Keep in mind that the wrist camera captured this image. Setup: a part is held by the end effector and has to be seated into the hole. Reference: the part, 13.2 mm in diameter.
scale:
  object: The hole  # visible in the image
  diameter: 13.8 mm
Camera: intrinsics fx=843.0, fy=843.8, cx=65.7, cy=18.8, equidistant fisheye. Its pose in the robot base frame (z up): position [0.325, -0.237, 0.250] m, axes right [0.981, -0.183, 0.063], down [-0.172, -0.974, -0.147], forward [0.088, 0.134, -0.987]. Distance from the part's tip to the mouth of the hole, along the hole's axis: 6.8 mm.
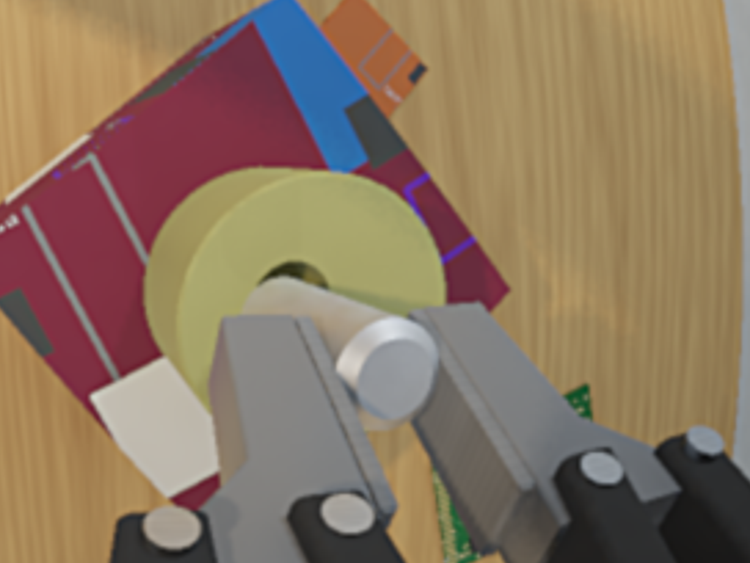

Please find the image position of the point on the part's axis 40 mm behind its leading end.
(383, 373)

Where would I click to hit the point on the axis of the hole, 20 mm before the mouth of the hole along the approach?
(336, 324)

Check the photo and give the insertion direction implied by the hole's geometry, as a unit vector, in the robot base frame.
[0.00, 0.00, -1.00]

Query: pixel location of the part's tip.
(277, 317)

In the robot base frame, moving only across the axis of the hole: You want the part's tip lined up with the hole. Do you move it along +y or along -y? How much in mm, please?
+y, 0.2 mm

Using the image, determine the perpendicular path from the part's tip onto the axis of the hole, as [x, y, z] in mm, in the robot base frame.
[5.0, 0.2, 0.0]

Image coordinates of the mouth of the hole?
(292, 301)

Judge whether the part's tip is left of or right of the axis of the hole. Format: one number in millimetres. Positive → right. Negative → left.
-4.9

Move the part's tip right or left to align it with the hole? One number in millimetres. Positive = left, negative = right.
-4.9

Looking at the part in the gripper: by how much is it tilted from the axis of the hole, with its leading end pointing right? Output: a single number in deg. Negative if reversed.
0

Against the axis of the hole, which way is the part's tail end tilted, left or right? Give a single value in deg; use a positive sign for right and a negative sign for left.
0

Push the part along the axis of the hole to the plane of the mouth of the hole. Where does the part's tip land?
(264, 309)

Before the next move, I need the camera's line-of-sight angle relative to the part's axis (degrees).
21°

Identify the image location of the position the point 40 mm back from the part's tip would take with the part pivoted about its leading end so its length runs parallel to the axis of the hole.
(382, 381)

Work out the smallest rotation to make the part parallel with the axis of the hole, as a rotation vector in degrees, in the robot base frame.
[1, 0, 0]

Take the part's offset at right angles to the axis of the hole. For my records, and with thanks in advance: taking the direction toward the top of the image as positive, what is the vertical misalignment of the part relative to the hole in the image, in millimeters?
-1.1 mm

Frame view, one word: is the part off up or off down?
down

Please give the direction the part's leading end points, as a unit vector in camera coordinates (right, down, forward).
[-0.07, 0.17, 0.98]
